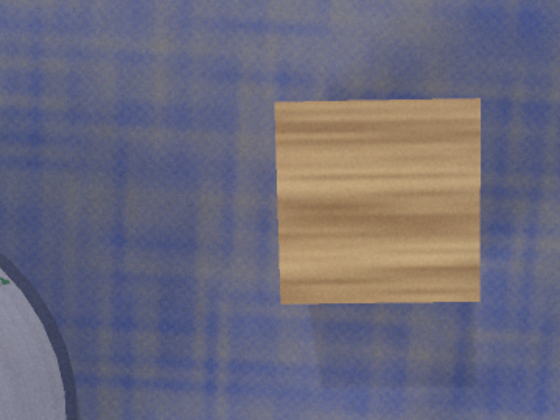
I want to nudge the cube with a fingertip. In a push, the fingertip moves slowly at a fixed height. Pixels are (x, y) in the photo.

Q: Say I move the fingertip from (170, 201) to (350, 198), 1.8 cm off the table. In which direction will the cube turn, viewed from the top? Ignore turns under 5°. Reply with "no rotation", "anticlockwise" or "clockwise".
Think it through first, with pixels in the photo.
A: In the photo, it goes mostly right.
The center of mass is at (378, 198).
The push's line passes through the center of mass.
Pushing right, through the center of mass, slides it with almost no turn.
Answer: no rotation
